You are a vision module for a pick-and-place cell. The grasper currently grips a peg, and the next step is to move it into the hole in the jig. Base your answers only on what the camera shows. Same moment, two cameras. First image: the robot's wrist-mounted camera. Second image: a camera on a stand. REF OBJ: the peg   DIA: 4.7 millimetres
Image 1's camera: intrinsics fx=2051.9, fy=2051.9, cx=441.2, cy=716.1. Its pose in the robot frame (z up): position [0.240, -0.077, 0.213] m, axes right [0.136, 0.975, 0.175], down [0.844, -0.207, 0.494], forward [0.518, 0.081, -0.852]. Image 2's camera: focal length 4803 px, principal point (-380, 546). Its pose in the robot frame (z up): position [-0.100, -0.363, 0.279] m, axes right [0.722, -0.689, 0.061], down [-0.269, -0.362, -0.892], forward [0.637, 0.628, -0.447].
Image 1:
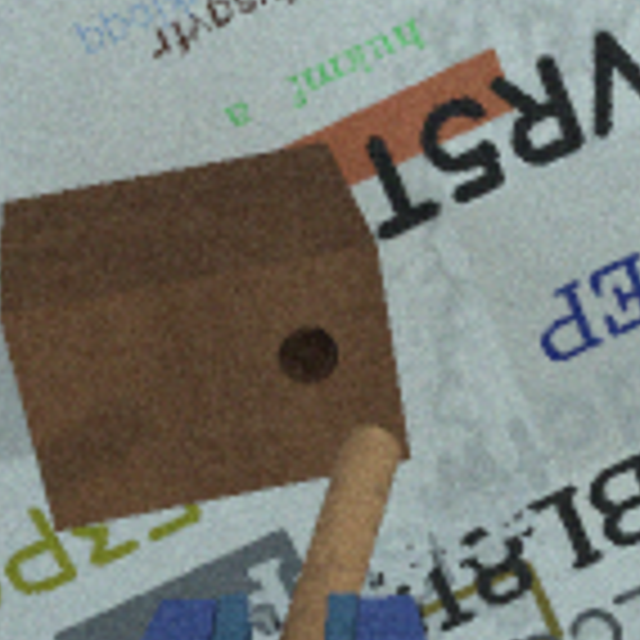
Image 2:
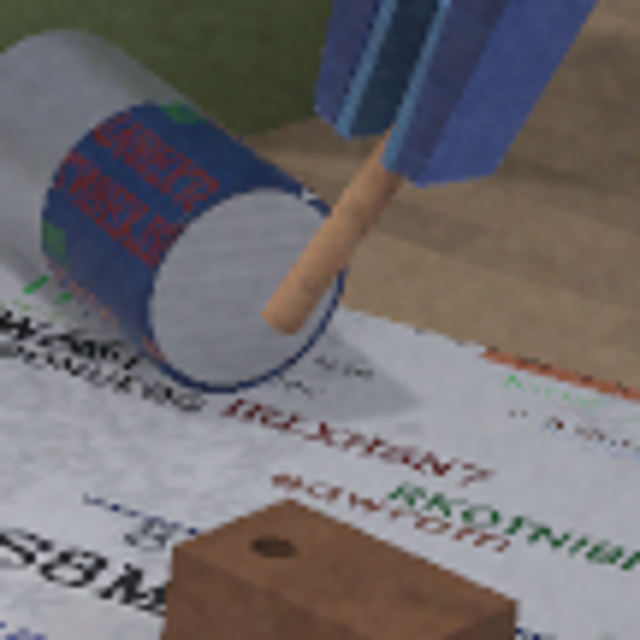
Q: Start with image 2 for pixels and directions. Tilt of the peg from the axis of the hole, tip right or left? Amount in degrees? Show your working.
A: Tip at (279, 322)
20 mm back along its center line: (374, 186)
If it were straight, that would be at (301, 159)
The difference has a component of 76.1 px right
At about 9.11 px/mm, that's 76.1 / 9.11 = 8.4 mm
Its tail end leans asin(8.4 / 20) = 25° that way, so its tip points left
So: left, 25 degrees
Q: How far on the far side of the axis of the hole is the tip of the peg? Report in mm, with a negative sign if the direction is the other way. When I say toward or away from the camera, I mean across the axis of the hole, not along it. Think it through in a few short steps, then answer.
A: Image 2: tip at (279, 322), hole at (274, 548)
Image 1: tip at (371, 449), hole at (308, 355)
Let g be the gap along the axis, d the offset away from image 2's camera, and s the offset to the right in image 2
s ≈ -2.9 mm
In image 2 it looks 25.5 mm out along the axis: 0.9 g + 0.44 d = 25.5
In image 1 it looks 8.4 mm out along the axis: 0.36 g + 0.83 d + 0.43 s = 8.4
Solving: g = 28.7 mm, d = -0.8 mm
So: -0.8
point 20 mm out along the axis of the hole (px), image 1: (337, 439)
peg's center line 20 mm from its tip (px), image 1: (319, 620)
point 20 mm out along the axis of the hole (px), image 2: (296, 392)
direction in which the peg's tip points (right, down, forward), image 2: [-0.46, 0.74, 0.50]
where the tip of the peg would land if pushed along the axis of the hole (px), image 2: (249, 547)
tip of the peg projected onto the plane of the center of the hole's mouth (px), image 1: (325, 327)
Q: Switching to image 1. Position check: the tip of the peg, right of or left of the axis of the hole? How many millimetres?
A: right, 2.3 mm
